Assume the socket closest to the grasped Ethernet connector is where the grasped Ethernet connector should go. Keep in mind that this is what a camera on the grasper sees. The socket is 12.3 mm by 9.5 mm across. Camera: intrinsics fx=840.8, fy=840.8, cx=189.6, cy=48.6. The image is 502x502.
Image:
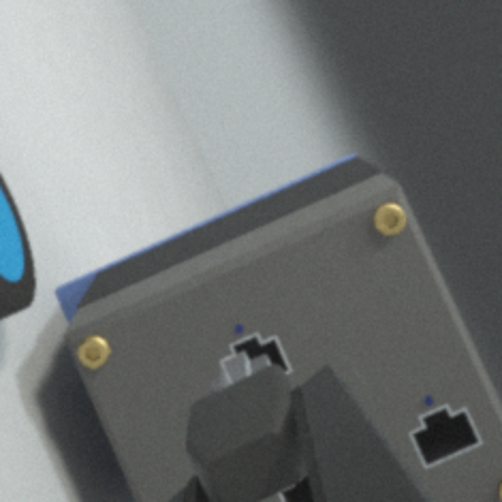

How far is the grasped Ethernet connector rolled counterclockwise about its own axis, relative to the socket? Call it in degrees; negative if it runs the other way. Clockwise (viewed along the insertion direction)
2.1

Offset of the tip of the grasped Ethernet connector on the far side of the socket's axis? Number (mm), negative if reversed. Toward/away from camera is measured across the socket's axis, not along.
-6.0

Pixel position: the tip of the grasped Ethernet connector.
[245, 383]

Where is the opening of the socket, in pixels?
[255, 366]

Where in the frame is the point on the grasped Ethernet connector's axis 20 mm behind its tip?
[249, 428]

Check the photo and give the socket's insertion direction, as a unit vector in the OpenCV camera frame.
[0.03, 0.03, 1.00]

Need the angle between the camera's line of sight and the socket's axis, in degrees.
18.9

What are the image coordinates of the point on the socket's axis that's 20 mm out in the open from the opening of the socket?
[260, 401]

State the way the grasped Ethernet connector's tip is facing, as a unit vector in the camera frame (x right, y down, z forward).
[0.03, 0.03, 1.00]

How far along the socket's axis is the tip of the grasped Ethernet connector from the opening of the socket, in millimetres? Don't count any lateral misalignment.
26.0 mm

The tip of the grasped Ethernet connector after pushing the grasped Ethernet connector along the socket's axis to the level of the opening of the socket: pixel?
[241, 339]

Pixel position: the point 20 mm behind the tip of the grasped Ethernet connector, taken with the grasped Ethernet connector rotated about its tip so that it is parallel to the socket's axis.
[249, 428]
